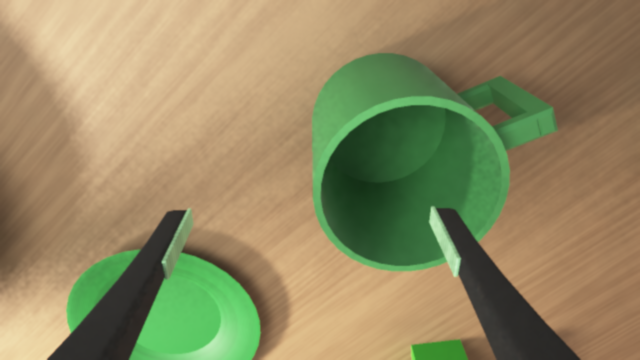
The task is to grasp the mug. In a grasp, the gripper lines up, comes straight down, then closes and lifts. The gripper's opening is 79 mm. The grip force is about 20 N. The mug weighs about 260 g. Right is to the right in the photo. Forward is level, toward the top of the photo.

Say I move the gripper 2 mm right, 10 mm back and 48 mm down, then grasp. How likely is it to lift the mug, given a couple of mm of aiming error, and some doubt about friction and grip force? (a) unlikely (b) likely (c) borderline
c

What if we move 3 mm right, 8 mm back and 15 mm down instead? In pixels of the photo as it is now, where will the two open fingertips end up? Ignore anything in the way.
(211, 213) and (425, 211)

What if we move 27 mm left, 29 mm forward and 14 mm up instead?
(67, 151) and (355, 150)

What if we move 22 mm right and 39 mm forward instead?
(252, 102) and (519, 101)

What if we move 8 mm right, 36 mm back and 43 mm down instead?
(242, 236) and (415, 234)

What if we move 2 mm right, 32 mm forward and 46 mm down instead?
(215, 84) and (415, 83)

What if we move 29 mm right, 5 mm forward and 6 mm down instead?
(281, 192) and (512, 190)

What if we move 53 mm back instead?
(211, 336) and (416, 333)
